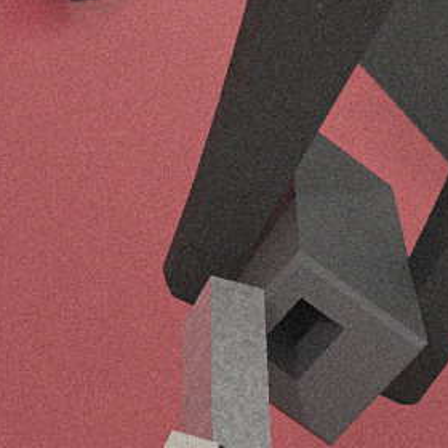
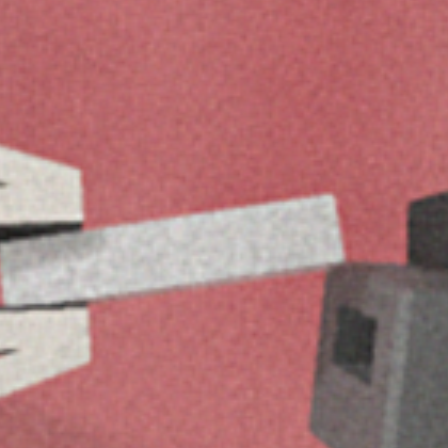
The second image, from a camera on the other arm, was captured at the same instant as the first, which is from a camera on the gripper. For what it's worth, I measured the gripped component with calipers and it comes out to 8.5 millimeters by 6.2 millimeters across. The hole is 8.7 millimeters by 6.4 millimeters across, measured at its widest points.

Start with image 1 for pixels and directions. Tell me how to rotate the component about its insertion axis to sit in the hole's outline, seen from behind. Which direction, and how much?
Clockwise, 16 degrees

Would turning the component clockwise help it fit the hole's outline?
Yes.

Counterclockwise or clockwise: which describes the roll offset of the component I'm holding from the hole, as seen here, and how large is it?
Counterclockwise, 16°.

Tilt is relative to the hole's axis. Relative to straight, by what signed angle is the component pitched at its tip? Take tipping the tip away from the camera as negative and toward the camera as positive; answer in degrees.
+21°

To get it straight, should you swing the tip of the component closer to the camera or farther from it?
farther

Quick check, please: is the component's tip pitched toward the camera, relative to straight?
Yes

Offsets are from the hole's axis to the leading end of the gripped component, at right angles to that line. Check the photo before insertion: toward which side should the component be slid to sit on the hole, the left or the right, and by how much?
The right, 8 mm

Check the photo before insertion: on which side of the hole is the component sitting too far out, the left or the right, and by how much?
The left, 8 mm

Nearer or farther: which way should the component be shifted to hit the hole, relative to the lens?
Farther

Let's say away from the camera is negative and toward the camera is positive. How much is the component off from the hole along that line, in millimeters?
+6 mm
